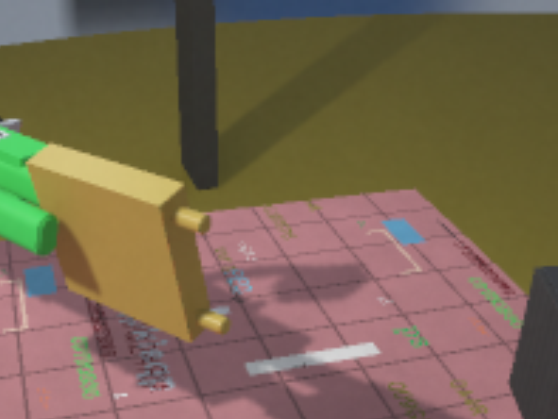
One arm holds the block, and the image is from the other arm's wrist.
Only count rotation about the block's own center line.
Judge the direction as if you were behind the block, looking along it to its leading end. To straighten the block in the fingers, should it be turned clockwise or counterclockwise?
Counterclockwise

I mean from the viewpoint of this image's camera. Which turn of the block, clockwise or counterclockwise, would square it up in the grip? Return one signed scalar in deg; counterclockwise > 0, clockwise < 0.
-20

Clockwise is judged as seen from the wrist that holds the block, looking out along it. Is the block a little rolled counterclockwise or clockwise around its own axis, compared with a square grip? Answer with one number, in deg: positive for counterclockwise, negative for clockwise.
-20

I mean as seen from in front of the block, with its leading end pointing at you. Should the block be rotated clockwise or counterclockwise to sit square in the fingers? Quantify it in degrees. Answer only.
20° clockwise
